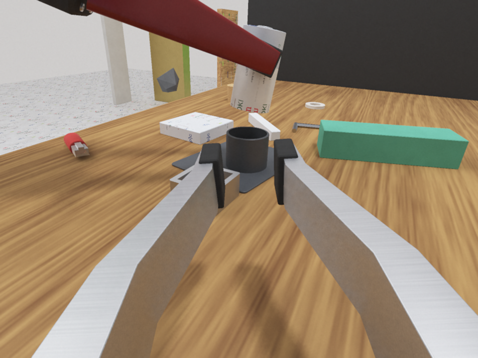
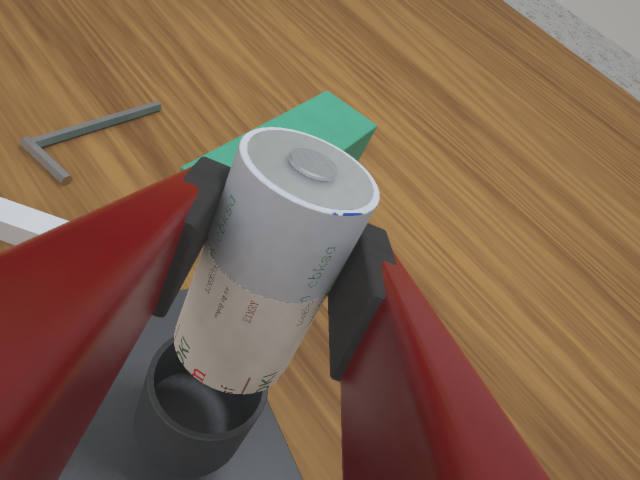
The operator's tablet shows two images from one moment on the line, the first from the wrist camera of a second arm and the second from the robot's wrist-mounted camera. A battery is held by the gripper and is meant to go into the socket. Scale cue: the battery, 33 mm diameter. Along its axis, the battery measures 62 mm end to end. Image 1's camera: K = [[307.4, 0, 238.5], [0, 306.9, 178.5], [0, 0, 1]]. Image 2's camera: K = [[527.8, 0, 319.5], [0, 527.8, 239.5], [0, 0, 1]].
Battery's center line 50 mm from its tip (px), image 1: (261, 44)
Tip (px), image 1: (249, 108)
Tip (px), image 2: (232, 344)
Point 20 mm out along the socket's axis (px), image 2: (226, 346)
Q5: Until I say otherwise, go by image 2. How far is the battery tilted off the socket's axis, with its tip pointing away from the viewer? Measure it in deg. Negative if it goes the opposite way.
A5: -9
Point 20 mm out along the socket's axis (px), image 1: (248, 109)
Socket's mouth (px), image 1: (247, 132)
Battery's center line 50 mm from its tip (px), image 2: (294, 206)
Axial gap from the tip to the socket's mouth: 21.6 mm
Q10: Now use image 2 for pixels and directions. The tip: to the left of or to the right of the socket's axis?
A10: Right
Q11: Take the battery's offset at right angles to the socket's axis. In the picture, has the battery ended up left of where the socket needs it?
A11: No
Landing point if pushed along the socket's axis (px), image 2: (214, 381)
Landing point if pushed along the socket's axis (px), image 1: (248, 133)
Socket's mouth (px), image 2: (210, 380)
